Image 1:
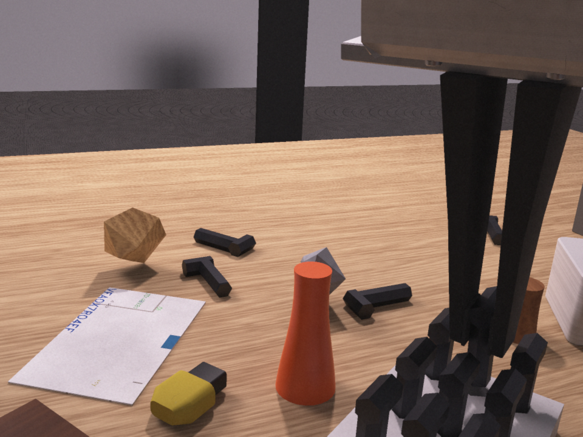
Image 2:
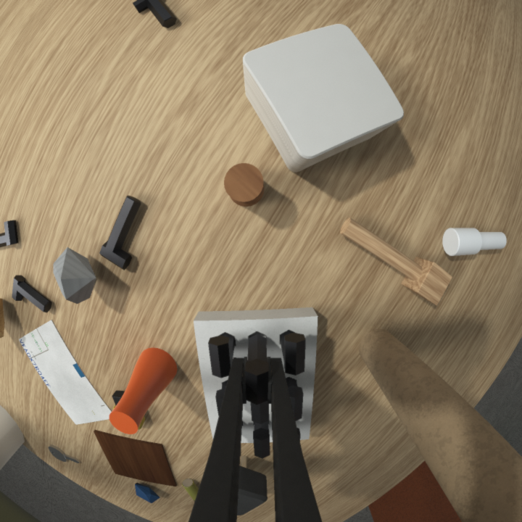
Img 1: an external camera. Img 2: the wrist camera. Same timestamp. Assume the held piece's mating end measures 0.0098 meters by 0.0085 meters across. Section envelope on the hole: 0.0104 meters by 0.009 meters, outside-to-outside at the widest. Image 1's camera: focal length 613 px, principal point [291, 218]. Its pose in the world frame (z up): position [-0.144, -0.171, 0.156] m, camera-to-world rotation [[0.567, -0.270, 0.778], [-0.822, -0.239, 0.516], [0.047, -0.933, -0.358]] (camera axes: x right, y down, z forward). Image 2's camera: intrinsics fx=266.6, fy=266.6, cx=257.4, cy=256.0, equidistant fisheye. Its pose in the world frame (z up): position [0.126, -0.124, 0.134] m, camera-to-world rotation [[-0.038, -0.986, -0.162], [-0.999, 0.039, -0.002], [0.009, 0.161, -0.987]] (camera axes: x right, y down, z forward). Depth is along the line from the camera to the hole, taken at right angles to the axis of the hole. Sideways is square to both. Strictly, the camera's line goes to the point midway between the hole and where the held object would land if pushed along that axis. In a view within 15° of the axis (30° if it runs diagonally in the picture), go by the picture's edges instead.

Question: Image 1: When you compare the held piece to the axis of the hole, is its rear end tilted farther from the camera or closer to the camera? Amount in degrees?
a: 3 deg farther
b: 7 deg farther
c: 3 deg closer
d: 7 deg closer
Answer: d

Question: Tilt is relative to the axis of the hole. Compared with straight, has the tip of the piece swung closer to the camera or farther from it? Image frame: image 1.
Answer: farther

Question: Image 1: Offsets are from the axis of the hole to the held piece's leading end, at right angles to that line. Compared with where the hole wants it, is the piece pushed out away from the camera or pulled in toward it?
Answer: Pushed out

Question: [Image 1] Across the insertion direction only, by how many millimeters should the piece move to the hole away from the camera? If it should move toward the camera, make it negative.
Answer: -1.1 mm

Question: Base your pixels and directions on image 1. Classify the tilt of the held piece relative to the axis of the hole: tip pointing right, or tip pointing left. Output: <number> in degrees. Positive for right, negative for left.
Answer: 3
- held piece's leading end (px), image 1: [477, 380]
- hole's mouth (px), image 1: [475, 388]
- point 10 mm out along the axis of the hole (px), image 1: [479, 366]
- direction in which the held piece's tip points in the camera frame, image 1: [0.04, 0.89, 0.45]
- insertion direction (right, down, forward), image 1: [-0.05, 0.93, 0.36]
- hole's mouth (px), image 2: [257, 340]
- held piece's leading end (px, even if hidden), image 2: [257, 341]
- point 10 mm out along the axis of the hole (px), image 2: [257, 350]
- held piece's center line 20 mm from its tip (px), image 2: [257, 367]
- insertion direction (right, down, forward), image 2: [-0.01, -0.16, 0.99]
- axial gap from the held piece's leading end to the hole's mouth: 3.1 mm
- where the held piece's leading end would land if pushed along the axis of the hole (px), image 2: [257, 338]
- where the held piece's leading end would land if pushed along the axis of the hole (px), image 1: [476, 387]

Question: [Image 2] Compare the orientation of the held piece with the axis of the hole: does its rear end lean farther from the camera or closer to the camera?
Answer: farther

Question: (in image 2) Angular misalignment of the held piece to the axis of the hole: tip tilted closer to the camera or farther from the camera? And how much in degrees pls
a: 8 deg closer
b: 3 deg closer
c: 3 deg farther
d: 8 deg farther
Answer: a
